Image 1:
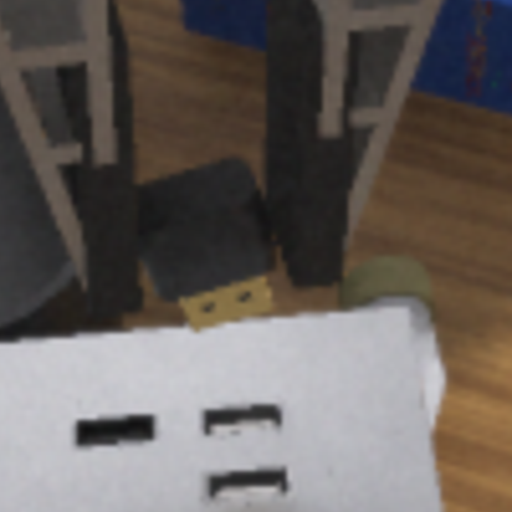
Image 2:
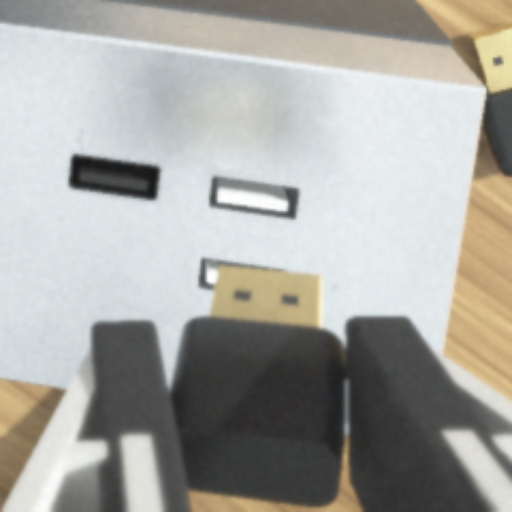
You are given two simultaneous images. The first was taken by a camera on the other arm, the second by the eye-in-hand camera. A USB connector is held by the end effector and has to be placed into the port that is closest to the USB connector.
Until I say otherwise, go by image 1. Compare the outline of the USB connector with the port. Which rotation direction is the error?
Counterclockwise
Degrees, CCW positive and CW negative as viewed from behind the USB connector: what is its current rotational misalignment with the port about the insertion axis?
8°
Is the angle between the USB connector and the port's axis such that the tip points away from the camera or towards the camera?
Away
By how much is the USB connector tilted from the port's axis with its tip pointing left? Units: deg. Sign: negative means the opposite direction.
-7
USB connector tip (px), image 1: [230, 308]
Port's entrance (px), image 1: [241, 419]
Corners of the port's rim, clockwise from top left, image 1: [201, 410], [279, 403], [282, 427], [203, 435]
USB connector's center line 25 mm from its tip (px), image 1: [196, 213]
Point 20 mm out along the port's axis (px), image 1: [233, 337]
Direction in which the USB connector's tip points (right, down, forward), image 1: [0.13, 0.35, 0.93]
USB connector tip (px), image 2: [269, 285]
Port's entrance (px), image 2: [253, 197]
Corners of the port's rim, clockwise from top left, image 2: [212, 175], [300, 188], [295, 220], [207, 207]
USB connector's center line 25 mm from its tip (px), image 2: [253, 434]
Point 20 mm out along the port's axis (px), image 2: [265, 260]
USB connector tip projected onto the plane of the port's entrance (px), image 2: [253, 197]
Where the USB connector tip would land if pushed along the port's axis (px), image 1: [241, 419]
